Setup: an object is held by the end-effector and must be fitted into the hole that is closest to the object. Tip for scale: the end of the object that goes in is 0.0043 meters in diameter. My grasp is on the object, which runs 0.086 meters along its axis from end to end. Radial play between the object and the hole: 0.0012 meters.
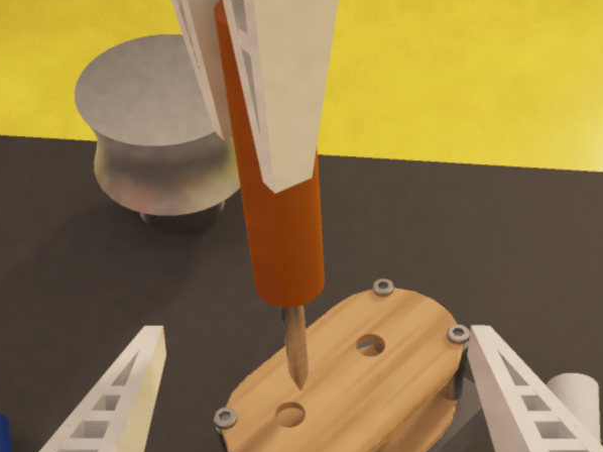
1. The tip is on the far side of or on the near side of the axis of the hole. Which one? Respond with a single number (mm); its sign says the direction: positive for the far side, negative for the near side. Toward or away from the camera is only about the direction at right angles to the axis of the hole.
4

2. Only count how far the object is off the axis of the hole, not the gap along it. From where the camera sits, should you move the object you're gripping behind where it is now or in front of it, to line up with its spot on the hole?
In front

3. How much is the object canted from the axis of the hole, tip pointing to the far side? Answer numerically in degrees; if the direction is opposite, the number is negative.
-1

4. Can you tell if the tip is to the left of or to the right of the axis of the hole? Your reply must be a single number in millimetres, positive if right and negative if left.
3

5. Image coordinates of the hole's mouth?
(290, 414)

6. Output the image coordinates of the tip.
(300, 389)

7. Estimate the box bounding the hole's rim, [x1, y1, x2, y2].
[274, 401, 305, 427]

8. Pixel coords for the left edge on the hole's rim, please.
(274, 416)

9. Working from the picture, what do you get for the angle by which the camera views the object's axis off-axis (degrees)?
37°

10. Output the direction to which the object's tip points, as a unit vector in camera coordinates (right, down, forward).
[0.07, 0.64, 0.76]

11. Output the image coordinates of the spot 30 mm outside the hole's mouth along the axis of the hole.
(274, 321)

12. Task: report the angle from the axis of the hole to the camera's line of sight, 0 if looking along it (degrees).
35°

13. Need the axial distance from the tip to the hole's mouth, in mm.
3 mm

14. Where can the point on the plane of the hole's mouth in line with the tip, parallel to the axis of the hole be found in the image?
(301, 397)
